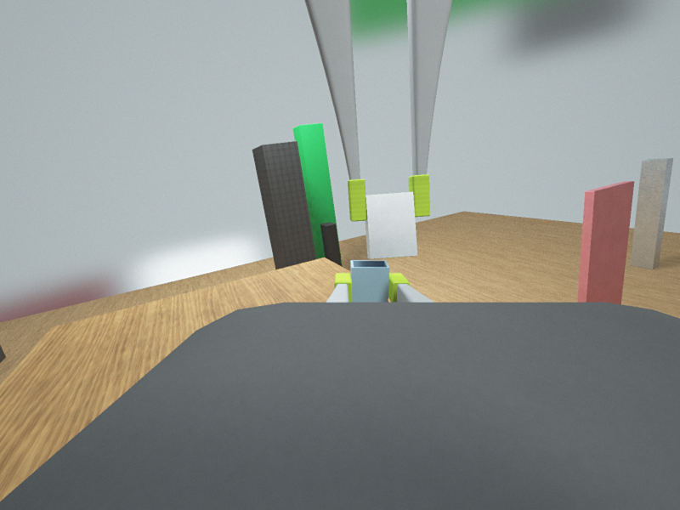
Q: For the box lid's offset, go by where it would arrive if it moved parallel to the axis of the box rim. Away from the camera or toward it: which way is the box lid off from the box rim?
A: away
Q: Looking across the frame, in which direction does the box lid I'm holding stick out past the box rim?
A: To the right.
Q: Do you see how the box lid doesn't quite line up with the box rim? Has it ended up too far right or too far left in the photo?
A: It's ended up too far right.
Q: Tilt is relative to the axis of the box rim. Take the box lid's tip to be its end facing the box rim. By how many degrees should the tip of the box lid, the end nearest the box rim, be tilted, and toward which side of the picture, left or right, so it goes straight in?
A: 6.1° to the left
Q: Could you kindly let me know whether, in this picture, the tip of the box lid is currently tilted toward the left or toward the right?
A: The tip is tilted toward the right.
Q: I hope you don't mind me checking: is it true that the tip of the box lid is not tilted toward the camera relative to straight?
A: No
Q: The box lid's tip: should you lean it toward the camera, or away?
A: away
